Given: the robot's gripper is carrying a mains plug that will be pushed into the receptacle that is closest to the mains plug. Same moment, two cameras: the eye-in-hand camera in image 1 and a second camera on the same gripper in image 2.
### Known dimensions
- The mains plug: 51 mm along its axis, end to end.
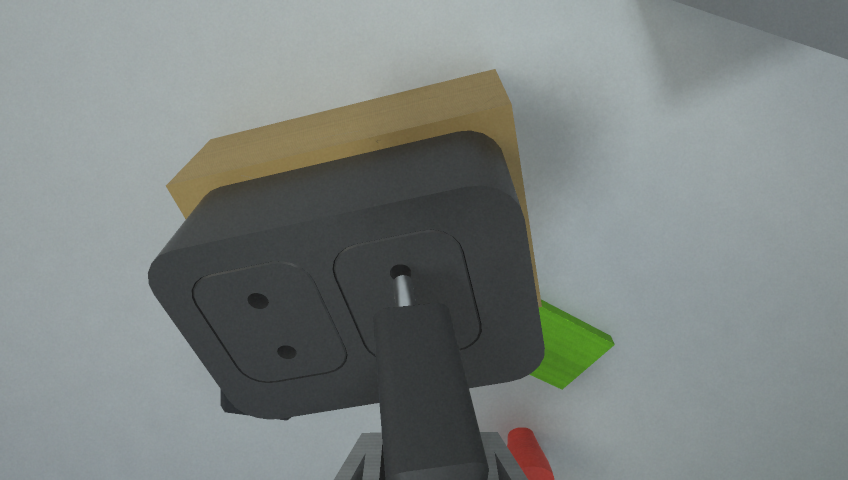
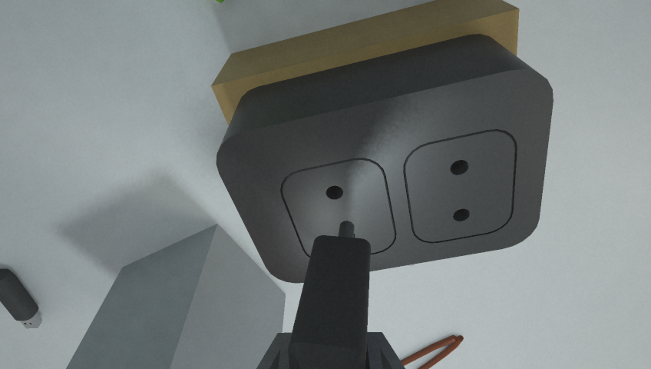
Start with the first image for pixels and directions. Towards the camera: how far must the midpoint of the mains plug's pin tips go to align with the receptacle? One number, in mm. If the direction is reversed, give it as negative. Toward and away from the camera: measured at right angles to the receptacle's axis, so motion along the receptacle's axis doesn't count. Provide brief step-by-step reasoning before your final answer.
The first image: tip at (403, 311), receptacle at (410, 301)
The second image: tip at (346, 250), receptacle at (341, 215)
Let g be the gap along the axis, d the offset away from the first image's camera, and s the offset to the right in the first image
s ≈ -1.6 mm
In the first image it looks 2.2 mm out along the axis: 0.65 g + 0.76 d + 0.01 s = 2.2
In the second image it looks 10.7 mm out along the axis: 0.65 g - 0.75 d - 0.1 s = 10.7
Solving: g = 9.9 mm, d = -5.5 mm
=> -5.5

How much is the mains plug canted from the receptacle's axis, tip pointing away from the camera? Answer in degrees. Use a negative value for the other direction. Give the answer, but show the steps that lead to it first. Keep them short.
Tip at (403, 311)
30 mm back along its center line: (420, 428)
If it were straight, that would be at (397, 421)
The difference has a component of 7.2 px further from the camera
At about 3.42 px/mm, that's 7.2 / 3.42 = 2.1 mm
Its back end leans asin(2.1 / 30) = 4° that way, so its tip points nearer to the camera
=> -4

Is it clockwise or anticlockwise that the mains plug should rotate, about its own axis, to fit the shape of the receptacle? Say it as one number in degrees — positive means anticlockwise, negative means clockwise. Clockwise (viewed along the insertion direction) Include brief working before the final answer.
Across its tip, its midline runs from (394, 312) to (412, 310)
Matched to the receptacle, that would run from (394, 313) to (412, 308)
So it's rolled about 13° clockwise
=> 13

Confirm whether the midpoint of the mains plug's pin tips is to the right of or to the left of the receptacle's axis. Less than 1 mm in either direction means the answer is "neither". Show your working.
Tip at (403, 311), receptacle at (410, 301)
Gap along the axis ≈ 9.9 mm
Pushed straight in, it lands at (405, 284)
Its miss has a component of 6.3 px to the left
Scale that way ≈ 3.96 px/mm
Offset = 6.3 / 3.96 = 1.6 mm
=> Left
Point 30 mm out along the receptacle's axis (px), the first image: (406, 397)
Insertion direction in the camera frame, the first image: [0.00, -0.55, 0.84]
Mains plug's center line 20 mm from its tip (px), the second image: (340, 300)
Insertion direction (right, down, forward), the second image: [-0.01, -0.59, 0.81]
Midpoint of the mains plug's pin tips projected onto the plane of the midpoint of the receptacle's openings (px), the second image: (344, 228)

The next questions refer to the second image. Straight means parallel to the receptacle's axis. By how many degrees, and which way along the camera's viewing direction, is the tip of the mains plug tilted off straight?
5° away from the camera

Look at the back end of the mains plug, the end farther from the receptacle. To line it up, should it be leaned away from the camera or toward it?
Away

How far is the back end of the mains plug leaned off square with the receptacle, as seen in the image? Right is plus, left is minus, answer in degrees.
-8°
